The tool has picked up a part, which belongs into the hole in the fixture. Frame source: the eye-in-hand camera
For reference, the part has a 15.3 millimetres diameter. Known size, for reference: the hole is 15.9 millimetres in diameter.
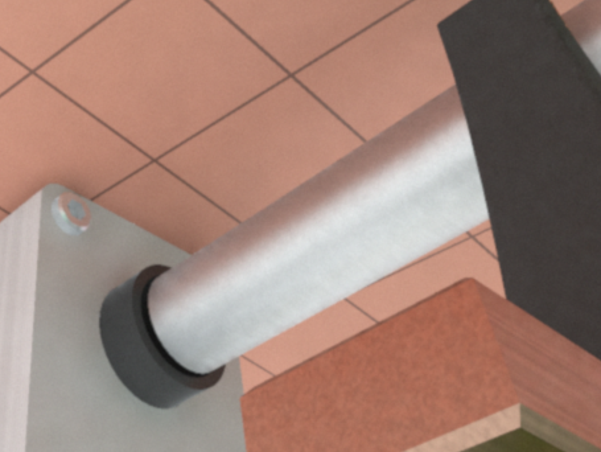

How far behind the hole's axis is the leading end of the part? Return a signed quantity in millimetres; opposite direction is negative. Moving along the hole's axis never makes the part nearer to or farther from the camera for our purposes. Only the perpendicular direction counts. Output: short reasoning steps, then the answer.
Tip at (186, 322), hole at (180, 324)
Gap along the axis ≈ 1.3 mm
Pushed straight in, it lands at (180, 325)
Its miss has a component of 0.5 px toward the viewer
Scale that way ≈ 3.99 px/mm
Offset = 0.5 / 3.99 = 0.1 mm
=> -0.1

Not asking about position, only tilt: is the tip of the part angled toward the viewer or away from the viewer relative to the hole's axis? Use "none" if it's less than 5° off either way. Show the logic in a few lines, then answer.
If it were straight, the part would be seen about 54° from end-on
It's seen about 54° from end-on
Its rear end leans 54 - 54 = 0°
=> none

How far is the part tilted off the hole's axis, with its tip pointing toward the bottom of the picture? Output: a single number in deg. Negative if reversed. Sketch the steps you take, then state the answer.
Tip at (186, 322)
30 mm back along its center line: (345, 226)
If it were straight, that would be at (345, 226)
The difference has a component of 0.9 px toward the bottom of the picture
At about 8.0 px/mm, that's 0.9 / 8.0 = 0.1 mm
Its rear end leans asin(0.1 / 30) = 0° that way
=> 0
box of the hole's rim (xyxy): [140, 274, 218, 377]
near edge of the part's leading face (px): (159, 338)
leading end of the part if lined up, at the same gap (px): (186, 321)
